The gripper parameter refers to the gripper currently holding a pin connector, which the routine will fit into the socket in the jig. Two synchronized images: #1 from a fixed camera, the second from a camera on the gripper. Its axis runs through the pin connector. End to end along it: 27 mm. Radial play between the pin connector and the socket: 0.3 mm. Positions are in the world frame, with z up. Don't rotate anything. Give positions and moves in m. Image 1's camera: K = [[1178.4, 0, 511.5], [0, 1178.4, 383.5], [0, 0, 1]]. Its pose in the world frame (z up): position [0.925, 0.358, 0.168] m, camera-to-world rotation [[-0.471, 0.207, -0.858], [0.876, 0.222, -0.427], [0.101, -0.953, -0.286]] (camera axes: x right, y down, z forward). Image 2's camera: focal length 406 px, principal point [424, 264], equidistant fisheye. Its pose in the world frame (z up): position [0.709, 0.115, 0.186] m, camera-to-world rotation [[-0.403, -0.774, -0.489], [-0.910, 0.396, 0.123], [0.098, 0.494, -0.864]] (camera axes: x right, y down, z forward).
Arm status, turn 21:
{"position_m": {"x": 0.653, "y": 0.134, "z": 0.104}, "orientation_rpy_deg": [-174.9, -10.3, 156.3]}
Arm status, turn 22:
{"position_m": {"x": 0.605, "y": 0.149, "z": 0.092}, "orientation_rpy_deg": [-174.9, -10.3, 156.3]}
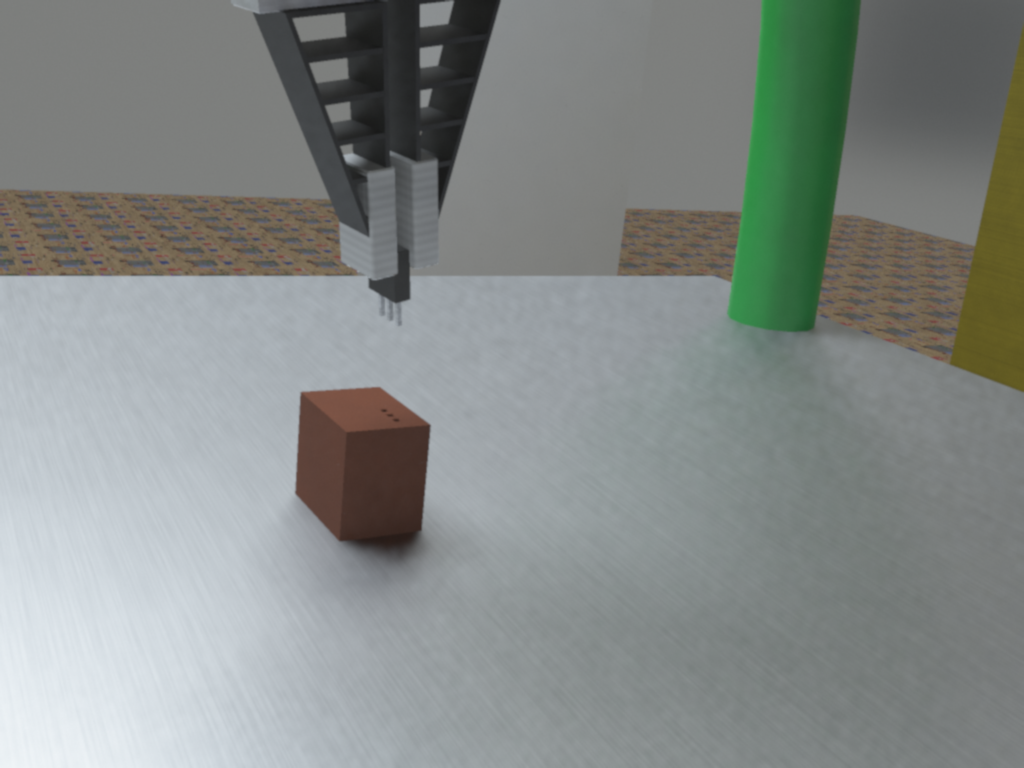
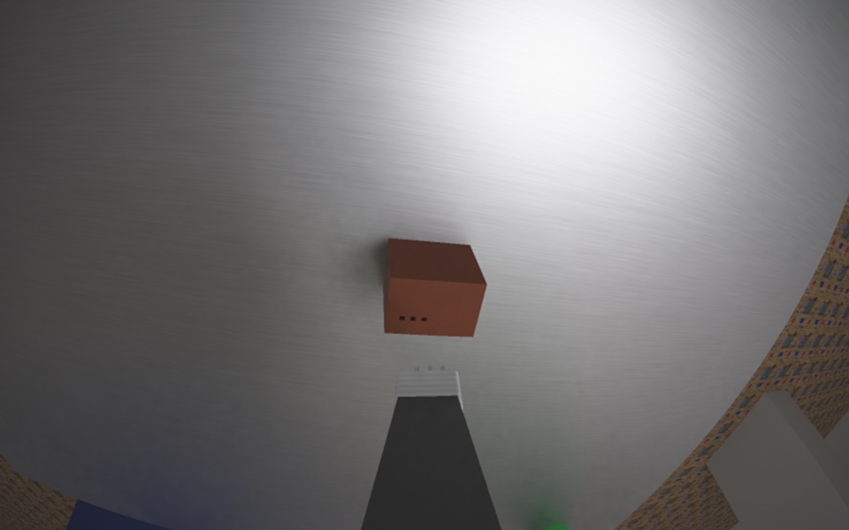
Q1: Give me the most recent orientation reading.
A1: [-174.9, -10.3, 156.3]
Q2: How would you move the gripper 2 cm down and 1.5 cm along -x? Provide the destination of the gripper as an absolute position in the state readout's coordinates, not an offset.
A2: {"x": 0.590, "y": 0.149, "z": 0.072}
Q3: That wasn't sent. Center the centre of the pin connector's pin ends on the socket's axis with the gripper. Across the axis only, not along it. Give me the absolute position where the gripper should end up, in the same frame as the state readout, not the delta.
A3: {"x": 0.607, "y": 0.153, "z": 0.092}
